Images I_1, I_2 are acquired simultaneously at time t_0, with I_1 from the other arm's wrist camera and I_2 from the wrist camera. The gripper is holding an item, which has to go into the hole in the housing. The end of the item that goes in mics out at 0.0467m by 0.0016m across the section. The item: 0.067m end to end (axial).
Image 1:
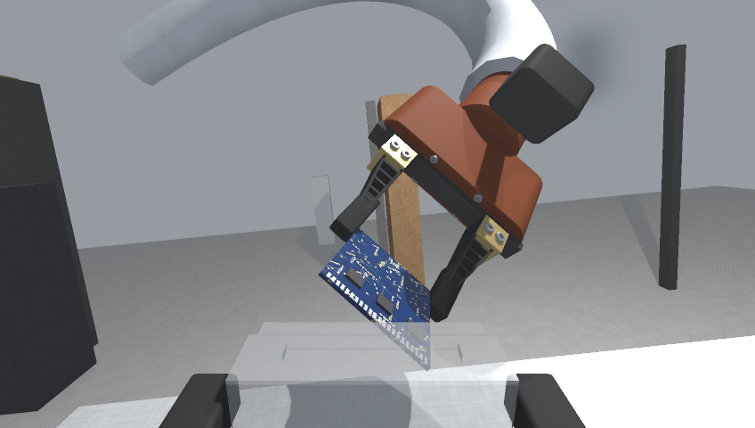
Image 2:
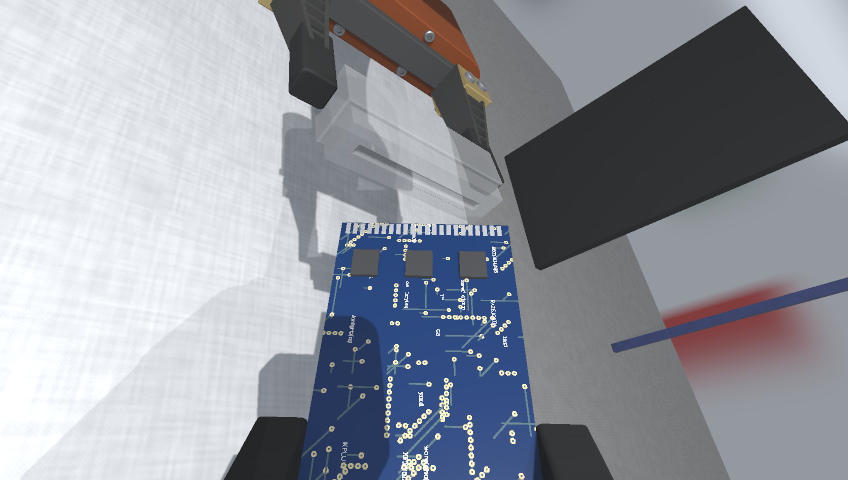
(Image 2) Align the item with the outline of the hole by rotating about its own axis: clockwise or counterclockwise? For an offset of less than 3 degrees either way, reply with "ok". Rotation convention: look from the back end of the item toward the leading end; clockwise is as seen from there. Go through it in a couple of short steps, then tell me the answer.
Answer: Across its leading end, its midline runs from [344, 223] to [506, 226]
Matched to the hole, that would run from [356, 188] to [480, 255]
So it's rolled about 40° counterclockwise
=> Clockwise

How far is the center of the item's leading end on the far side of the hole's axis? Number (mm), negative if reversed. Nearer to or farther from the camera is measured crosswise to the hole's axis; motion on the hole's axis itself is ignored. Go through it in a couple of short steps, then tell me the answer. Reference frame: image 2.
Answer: Image 2: leading end at [424, 225], hole at [423, 181]
Image 1: leading end at [374, 321], hole at [372, 344]
Let g be the gap along the axis, d the offset away from image 2's camera, and s the offset to the right in image 2
s ≈ -2.6 mm
In image 2 it looks 12.0 mm out along the axis: 0.72 g + 0.69 d + 0.01 s = 12.0
In image 1 it looks 6.7 mm out along the axis: 0.6 g - 0.52 d + 0.61 s = 6.7
Solving: g = 15.2 mm, d = 1.6 mm
=> 1.6

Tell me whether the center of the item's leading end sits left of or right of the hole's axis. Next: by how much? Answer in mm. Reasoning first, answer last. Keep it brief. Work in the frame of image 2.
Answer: Leading end at [424, 225], hole at [423, 181]
Gap along the axis ≈ 15.2 mm
Pushed straight in, it lands at [415, 187]
Its miss has a component of 8.7 px left
Scale that way ≈ 3.3 px/mm
Offset = 8.7 / 3.3 = 2.6 mm
=> Left, 2.6 mm

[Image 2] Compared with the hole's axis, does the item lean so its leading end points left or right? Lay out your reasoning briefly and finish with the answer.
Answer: Leading end at [424, 225]
50 mm back along its center line: [421, 411]
If it were straight, that would be at [468, 407]
The difference has a component of 46.4 px left
At about 4.74 px/mm, that's 46.4 / 4.74 = 9.8 mm
Its back end leans asin(9.8 / 50) = 11° that way, so its leading end points right
=> Right

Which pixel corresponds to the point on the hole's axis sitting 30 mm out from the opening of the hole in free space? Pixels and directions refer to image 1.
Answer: [372, 290]

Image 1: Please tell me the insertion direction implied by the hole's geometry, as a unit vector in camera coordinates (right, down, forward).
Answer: [0.00, 0.29, -0.96]

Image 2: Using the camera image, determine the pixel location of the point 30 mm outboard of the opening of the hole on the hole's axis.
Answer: [444, 263]

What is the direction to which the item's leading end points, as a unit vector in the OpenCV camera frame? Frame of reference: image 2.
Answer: [0.02, -0.79, 0.61]

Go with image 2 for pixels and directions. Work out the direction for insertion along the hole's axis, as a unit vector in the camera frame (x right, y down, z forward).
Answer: [-0.17, -0.78, 0.60]

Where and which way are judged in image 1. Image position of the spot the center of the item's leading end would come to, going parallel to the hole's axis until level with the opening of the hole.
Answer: [374, 353]
